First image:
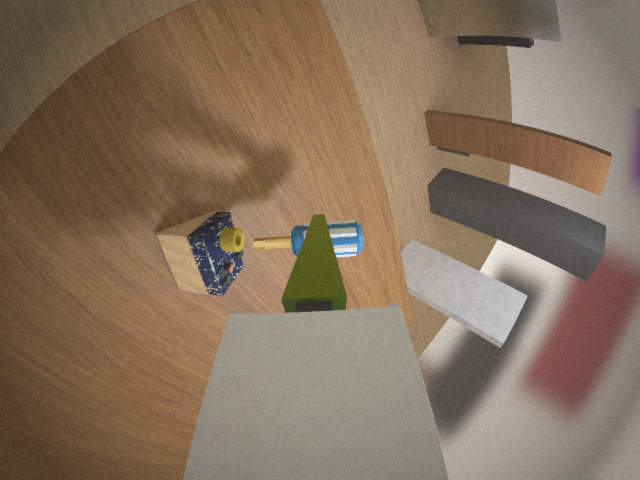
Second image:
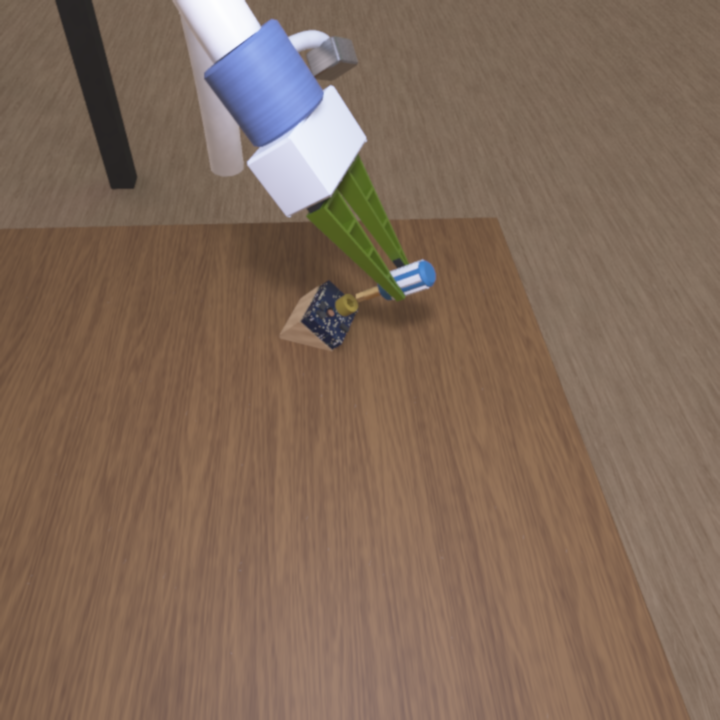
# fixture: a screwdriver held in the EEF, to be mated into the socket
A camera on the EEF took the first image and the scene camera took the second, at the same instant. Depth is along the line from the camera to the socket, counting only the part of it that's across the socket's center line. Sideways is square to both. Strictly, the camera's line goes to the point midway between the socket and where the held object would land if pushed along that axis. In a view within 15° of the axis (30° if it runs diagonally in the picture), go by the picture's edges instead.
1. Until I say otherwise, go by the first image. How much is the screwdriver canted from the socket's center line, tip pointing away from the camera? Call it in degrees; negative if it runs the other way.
-10
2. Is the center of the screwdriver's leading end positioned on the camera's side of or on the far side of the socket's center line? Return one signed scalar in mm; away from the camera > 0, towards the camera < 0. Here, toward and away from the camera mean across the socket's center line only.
0.7
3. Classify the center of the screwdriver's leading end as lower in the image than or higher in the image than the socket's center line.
Lower
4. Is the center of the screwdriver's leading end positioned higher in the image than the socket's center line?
No
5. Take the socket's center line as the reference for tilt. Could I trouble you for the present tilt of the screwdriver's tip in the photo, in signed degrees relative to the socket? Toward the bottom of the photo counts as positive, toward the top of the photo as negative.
+6°
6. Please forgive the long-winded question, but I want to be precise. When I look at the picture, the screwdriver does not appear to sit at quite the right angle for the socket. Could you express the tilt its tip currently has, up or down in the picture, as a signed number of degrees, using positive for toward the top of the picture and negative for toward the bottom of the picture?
-6°
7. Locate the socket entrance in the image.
(238, 240)
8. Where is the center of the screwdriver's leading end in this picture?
(254, 244)
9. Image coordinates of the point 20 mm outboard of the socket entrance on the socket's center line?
(260, 241)
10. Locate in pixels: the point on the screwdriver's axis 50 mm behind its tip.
(316, 240)
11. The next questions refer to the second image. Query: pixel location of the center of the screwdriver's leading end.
(358, 298)
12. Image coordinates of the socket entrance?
(350, 302)
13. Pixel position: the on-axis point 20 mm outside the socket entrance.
(363, 294)
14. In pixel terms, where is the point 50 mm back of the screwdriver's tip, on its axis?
(399, 283)
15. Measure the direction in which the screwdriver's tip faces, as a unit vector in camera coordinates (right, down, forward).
[-0.78, 0.22, 0.59]
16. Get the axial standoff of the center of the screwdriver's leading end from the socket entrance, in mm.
14.1 mm
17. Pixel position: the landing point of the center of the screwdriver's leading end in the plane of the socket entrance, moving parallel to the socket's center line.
(349, 303)
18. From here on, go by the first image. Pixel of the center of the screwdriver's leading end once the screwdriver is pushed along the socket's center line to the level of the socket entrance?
(239, 243)
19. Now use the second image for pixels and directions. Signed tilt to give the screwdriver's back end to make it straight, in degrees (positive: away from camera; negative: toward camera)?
-5°
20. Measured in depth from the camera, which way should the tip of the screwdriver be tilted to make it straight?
Away from the camera
